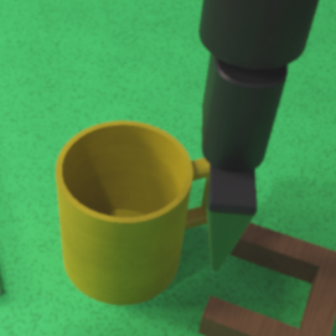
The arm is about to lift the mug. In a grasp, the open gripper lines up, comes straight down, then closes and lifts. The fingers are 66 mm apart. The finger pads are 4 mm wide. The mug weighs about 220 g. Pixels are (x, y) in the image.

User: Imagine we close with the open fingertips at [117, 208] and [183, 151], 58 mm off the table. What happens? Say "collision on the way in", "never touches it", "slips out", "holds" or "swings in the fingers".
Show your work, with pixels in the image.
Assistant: Way in: clear.
The fingers overlap it by 31 mm from their tips.
Width at the pads: 2 mm
Once gripped, the pads press on it head-on.
Weight: about 220 g
Center of mass: [131, 219], 33 mm horizontally from the middle of where it's gripped
The pads can hold that.
Answer: holds
